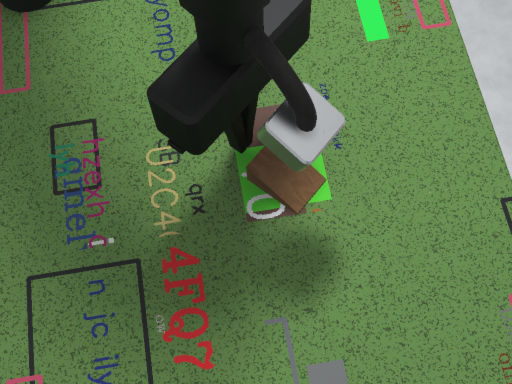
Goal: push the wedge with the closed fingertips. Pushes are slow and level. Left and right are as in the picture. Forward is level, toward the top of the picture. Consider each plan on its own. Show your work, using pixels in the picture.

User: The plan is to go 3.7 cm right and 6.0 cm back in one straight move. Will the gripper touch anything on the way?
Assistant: Path of the gripper's tip: (241, 143) to (287, 210)
Height above the table: 1.0 cm to 1.0 cm
After 1.5 cm, a finger hits the wedge at (258, 152).
Answer: Yes.

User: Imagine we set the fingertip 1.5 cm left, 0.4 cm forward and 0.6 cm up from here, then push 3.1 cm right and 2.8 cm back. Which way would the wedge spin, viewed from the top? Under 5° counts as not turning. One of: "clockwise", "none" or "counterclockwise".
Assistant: Center of mass: (280, 171)
Path: (222, 135) to (260, 166)
Looking along the push, its line passes 1.0 cm right of the center of mass.
Pushing on the right turns it counterclockwise.
Answer: counterclockwise

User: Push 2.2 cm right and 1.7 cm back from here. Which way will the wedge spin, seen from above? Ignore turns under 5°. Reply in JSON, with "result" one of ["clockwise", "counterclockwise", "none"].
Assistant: Center of mass: (280, 171)
Path: (241, 143) to (268, 161)
The line of the push goes through the center of mass.
That leaves almost no lever to turn it.
Answer: {"result": "none"}
